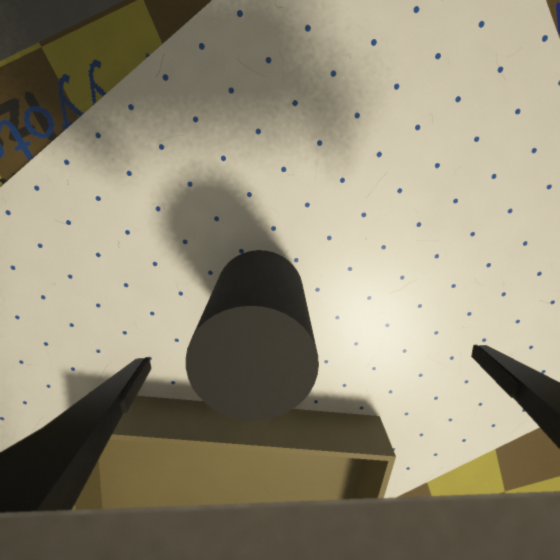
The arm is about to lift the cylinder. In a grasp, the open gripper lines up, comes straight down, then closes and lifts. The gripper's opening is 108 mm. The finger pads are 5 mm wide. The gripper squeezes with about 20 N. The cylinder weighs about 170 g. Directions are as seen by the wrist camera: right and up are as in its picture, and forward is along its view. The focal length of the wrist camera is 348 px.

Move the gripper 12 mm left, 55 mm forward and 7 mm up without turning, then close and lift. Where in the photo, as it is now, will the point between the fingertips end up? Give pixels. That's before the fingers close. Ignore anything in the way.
(276, 318)

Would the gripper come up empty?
No.
